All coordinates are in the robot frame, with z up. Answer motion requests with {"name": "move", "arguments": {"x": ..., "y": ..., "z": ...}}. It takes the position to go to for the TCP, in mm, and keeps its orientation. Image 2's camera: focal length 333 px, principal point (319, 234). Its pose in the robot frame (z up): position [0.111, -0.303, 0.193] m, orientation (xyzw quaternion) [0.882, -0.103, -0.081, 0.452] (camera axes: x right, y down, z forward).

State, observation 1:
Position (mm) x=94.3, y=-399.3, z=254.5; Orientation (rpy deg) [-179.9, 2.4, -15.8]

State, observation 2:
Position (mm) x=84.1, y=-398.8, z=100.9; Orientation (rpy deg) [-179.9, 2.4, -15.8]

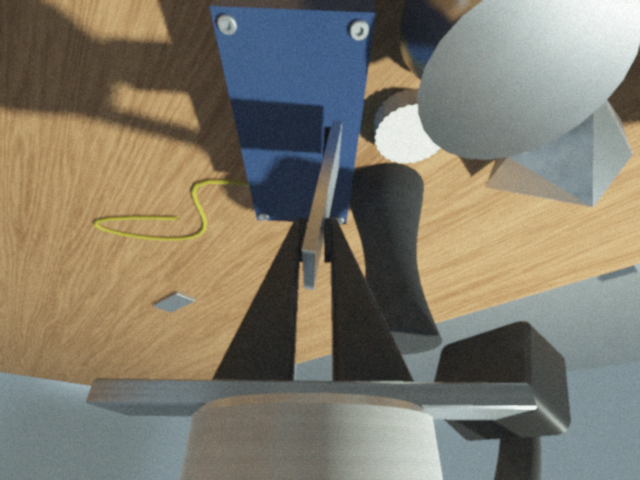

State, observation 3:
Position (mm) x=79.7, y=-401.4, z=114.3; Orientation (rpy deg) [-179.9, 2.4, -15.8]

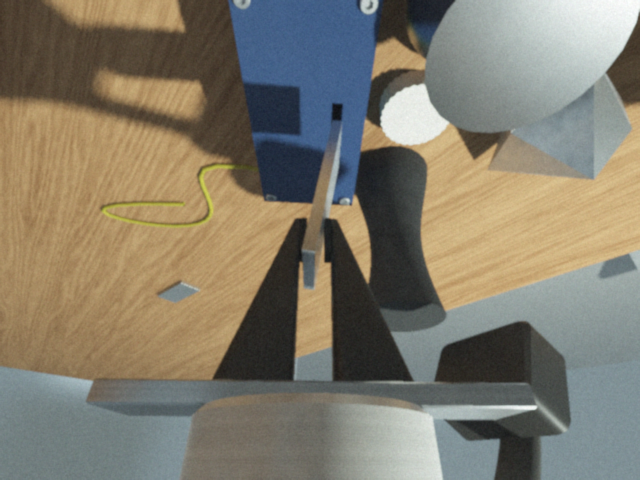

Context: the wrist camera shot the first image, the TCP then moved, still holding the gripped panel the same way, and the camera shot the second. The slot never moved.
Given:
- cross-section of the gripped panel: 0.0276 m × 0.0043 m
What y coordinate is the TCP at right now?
-401.4
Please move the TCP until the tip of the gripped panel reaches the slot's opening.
{"name": "move", "arguments": {"x": 77.7, "y": -408.6, "z": 91.0}}
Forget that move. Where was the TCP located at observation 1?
x=94.3, y=-399.3, z=254.5
